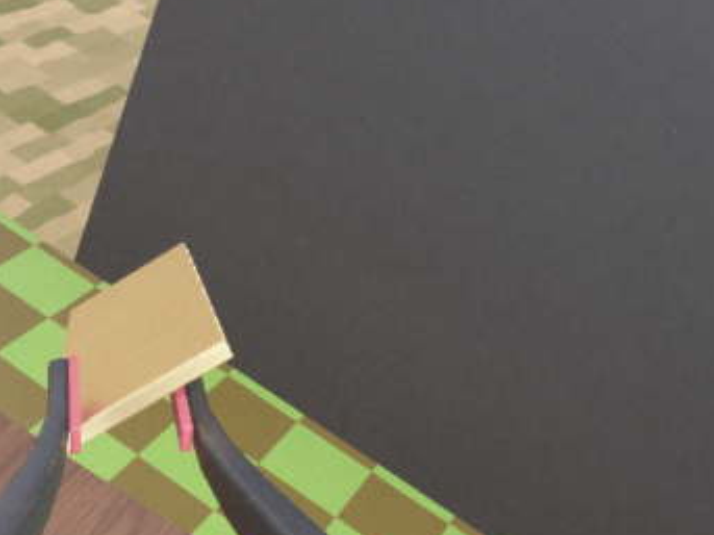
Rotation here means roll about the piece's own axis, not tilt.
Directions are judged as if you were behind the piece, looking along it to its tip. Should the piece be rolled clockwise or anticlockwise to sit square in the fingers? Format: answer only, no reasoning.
Clockwise
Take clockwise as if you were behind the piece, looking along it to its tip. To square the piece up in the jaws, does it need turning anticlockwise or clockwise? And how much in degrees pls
Clockwise, 31.3°
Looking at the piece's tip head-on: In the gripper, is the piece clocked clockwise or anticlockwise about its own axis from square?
Clockwise
